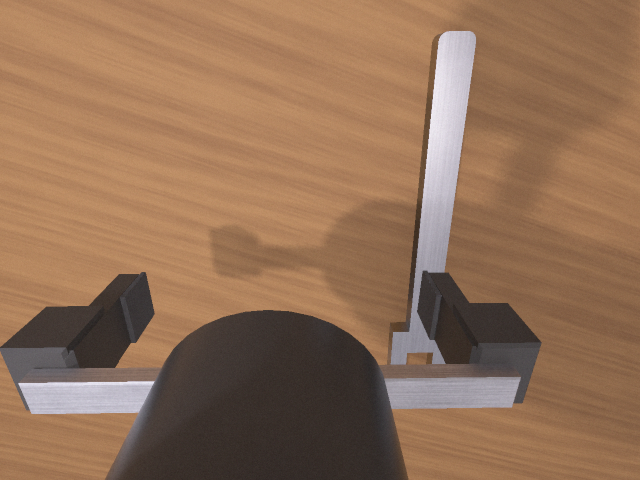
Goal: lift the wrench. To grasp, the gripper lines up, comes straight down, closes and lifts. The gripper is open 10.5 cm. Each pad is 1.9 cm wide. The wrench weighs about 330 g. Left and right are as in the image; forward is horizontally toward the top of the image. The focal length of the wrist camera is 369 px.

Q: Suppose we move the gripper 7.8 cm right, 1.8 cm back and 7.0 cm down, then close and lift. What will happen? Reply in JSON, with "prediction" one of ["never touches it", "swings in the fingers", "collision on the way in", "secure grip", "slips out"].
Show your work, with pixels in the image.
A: Open fingertips: (339, 253) and (515, 252)
Their height above the table: 0.7 cm
Way in: clear.
The fingers overlap it by 0.4 cm from their tips.
Width at the pads: 1.7 cm
Once gripped, the pads press on it head-on.
Weight: about 330 g
Center of mass: (429, 251), 0.0 cm horizontally from the middle of where it's gripped
The pads can hold that.
Answer: {"prediction": "secure grip"}

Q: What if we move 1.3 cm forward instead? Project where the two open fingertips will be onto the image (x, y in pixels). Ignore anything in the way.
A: (144, 262) and (423, 261)

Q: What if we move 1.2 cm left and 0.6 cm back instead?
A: (122, 307) and (387, 305)

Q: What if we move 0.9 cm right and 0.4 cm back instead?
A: (176, 301) and (440, 299)

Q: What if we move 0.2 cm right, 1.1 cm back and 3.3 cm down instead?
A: (187, 275) and (403, 274)
